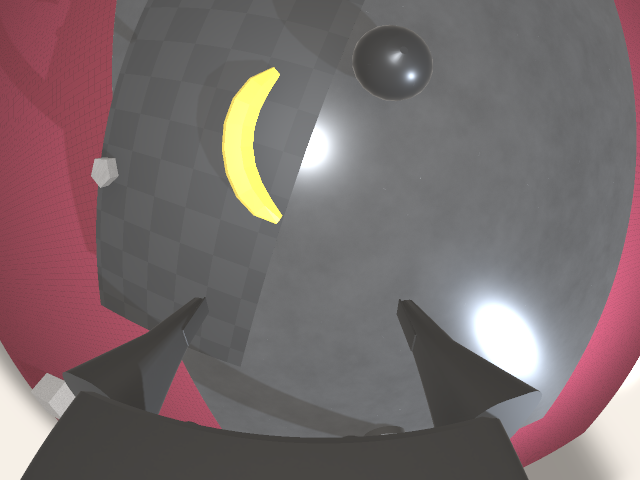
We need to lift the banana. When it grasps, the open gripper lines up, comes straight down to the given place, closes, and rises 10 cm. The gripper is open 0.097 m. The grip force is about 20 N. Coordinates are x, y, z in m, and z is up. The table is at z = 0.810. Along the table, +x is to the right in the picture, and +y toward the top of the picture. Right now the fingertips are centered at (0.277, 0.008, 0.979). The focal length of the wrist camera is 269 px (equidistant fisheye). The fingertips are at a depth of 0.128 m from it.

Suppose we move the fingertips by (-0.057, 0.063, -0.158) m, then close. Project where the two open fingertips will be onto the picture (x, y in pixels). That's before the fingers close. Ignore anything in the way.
(210, 163) and (302, 158)

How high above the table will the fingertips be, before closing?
0.011 m

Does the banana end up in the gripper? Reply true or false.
true

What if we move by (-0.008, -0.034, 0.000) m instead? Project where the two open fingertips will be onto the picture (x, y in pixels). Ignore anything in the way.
(208, 351) and (375, 356)

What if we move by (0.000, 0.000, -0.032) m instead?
(226, 276) and (384, 277)

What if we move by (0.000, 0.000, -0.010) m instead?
(213, 295) and (393, 296)

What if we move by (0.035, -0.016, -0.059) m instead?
(288, 280) and (420, 278)

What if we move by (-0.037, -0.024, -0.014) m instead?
(171, 319) and (322, 328)

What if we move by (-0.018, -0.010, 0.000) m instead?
(183, 317) and (361, 324)

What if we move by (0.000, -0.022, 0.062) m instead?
(172, 428) and (421, 439)

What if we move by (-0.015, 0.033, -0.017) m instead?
(185, 233) and (368, 232)
